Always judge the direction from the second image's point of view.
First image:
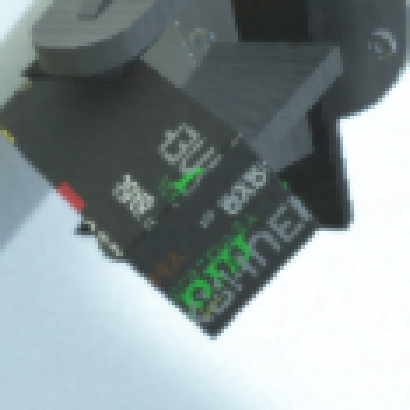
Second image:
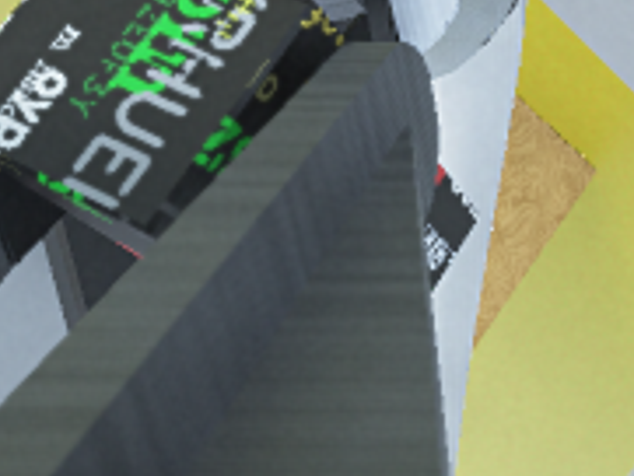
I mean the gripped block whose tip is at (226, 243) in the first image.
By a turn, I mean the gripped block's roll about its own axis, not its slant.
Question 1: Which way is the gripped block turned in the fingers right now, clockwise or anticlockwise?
clockwise
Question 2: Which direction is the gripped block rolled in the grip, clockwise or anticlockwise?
clockwise
